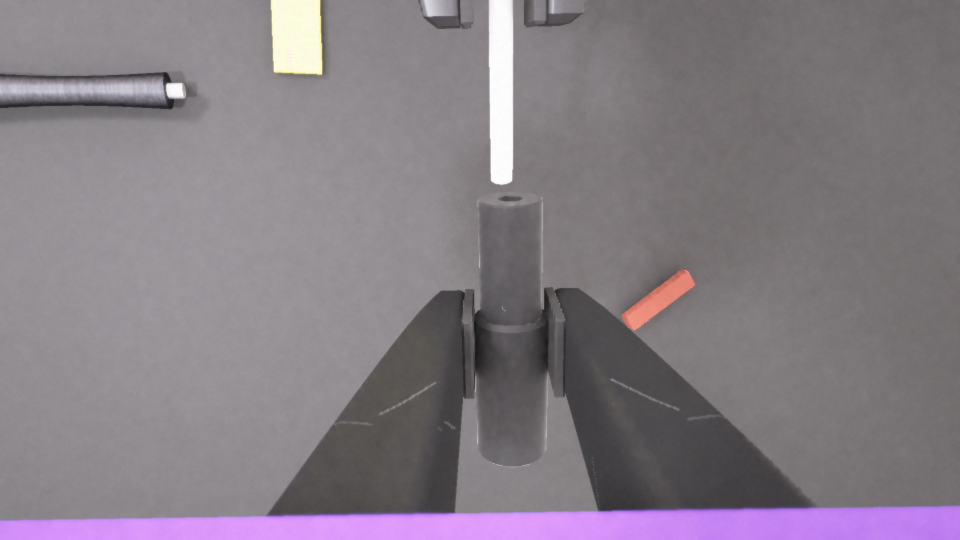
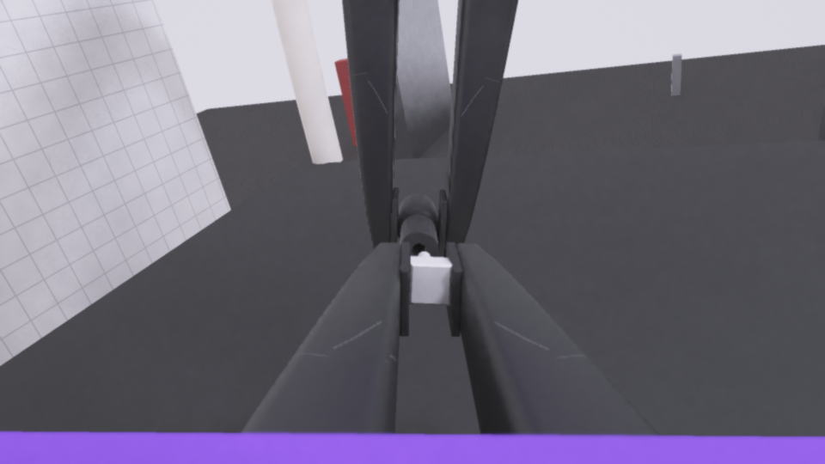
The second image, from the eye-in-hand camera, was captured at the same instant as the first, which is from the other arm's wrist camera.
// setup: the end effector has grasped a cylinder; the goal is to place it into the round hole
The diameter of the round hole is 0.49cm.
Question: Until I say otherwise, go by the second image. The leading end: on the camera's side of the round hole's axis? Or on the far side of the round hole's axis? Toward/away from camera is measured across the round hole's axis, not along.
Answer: Far side
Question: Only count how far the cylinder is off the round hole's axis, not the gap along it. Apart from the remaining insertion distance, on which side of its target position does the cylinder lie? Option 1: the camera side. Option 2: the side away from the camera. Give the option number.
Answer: 2
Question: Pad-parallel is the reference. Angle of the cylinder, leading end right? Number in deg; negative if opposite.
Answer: 0
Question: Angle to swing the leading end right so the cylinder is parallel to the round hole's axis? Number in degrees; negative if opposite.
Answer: 1
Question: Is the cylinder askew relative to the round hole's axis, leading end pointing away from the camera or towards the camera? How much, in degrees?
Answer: Away, 11°
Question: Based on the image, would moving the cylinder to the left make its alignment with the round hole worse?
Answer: No
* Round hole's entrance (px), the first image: [510, 198]
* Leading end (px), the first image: [501, 180]
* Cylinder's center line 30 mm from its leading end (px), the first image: [501, 23]
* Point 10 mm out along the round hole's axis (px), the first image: [509, 149]
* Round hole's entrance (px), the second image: [419, 250]
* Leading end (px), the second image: [424, 257]
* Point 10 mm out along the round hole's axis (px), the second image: [419, 260]
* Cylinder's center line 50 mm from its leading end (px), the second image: [430, 284]
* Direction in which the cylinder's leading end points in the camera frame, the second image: [-0.01, -0.08, 1.00]
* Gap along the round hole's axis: 3 mm
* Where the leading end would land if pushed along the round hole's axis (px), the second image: [423, 254]
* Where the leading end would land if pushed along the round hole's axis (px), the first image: [501, 197]
